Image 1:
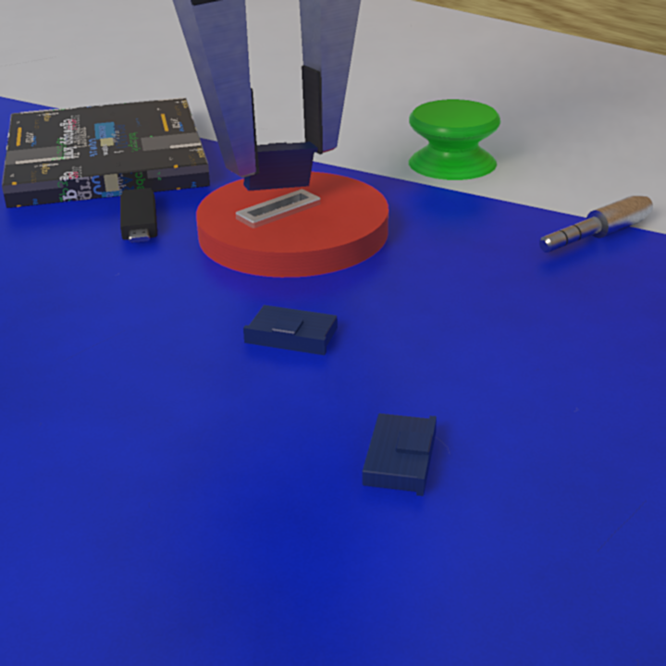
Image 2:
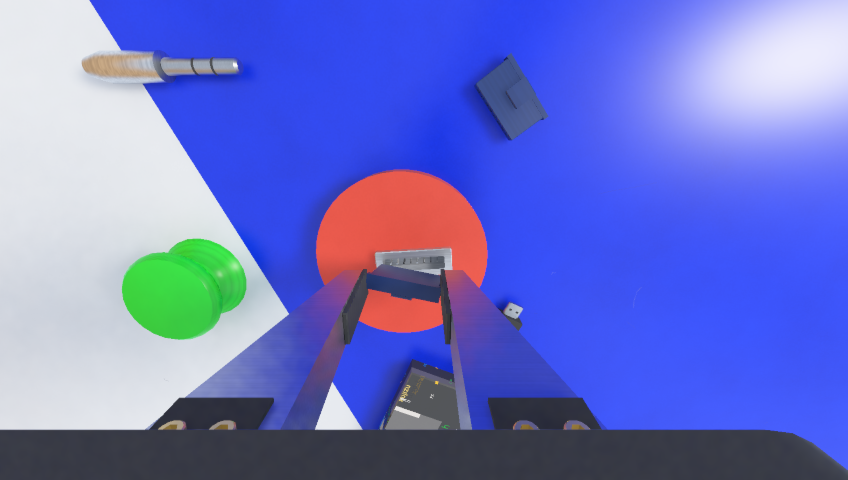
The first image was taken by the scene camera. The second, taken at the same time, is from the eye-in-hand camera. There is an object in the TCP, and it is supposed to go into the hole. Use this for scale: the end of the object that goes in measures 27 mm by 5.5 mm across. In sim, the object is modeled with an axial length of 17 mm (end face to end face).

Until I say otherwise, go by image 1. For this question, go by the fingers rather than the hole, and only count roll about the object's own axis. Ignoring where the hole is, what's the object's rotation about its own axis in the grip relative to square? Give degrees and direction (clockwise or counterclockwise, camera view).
9° clockwise

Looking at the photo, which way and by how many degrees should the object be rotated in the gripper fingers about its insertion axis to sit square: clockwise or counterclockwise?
counterclockwise, 9°

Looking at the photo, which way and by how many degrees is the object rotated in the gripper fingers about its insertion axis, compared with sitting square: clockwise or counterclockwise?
clockwise, 9°

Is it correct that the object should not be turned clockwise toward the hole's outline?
Yes

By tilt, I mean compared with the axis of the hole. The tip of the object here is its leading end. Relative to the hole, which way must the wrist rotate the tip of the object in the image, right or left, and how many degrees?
Right, 10 degrees

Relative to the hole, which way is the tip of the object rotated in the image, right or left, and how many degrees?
Left, 10 degrees

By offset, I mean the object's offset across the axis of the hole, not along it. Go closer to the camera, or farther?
Closer.

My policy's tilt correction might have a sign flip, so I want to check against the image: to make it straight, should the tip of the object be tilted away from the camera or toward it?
The tip should be tilted toward the camera.

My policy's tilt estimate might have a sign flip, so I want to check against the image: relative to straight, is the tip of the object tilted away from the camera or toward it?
The tip is tilted away from the camera.

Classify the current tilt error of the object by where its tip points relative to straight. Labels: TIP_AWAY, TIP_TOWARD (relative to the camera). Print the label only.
TIP_AWAY
